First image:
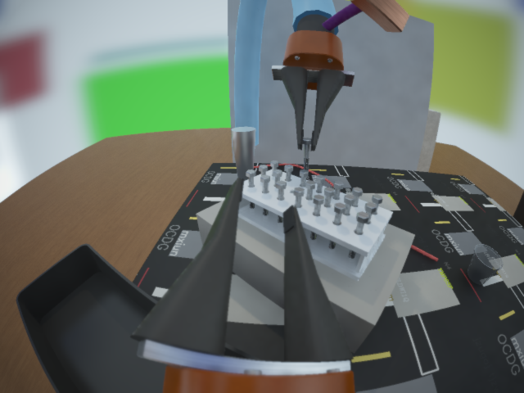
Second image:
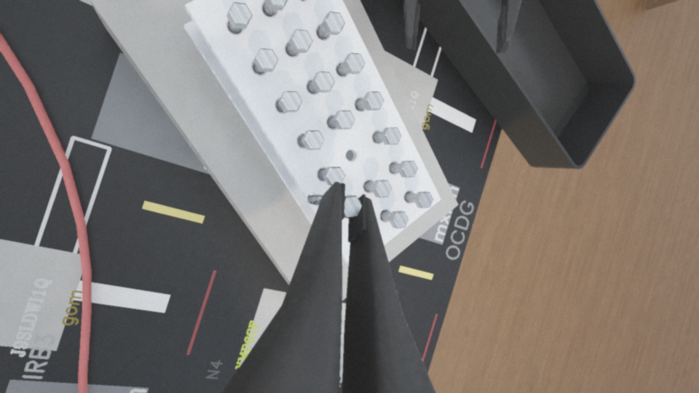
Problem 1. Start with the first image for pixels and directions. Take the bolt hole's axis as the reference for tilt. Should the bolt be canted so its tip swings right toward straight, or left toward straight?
Left

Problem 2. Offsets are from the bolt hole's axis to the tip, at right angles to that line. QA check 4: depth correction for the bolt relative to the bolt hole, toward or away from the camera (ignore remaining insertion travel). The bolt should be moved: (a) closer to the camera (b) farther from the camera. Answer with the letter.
a

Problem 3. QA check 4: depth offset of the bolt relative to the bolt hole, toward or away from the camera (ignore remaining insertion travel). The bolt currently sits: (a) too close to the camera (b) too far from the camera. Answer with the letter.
b

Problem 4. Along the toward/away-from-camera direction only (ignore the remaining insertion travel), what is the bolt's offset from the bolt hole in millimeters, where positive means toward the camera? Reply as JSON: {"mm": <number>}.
{"mm": -26.2}

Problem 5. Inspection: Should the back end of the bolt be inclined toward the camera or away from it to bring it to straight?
The back end should be inclined 3° away from the camera.

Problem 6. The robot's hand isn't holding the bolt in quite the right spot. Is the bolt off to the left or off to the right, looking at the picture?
It's off to the right.
